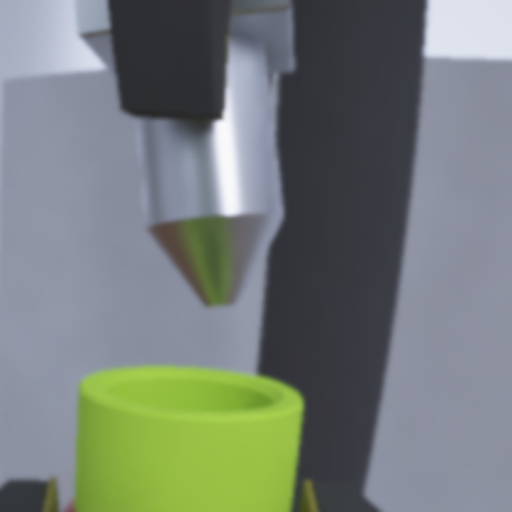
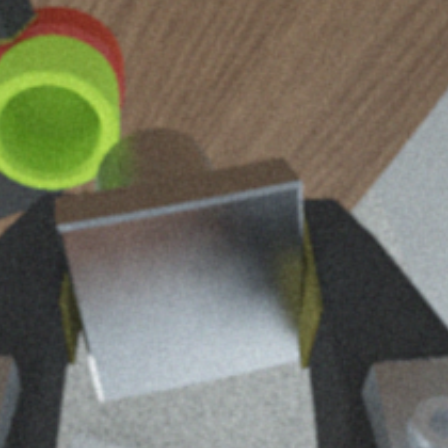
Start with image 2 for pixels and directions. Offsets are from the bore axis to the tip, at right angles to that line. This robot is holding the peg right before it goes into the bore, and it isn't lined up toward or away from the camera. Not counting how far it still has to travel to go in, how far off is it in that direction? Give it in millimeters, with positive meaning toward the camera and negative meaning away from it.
+1 mm
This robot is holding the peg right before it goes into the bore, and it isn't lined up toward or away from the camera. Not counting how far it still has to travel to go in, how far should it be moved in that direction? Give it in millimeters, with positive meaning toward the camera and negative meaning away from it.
-1 mm
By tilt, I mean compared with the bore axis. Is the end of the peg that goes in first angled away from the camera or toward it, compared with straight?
away
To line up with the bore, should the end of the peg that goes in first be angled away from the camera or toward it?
toward
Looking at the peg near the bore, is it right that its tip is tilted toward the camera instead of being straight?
No
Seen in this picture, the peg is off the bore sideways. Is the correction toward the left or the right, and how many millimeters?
Toward the left, 17 mm
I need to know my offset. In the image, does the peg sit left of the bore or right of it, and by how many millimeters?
Right of it, 17 mm
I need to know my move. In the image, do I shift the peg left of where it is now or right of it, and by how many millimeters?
Left of it, 17 mm
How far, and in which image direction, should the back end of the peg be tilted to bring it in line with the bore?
3.8° to the left
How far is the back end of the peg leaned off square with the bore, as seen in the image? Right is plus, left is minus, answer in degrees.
3.8°
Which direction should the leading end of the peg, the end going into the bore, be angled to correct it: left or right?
right
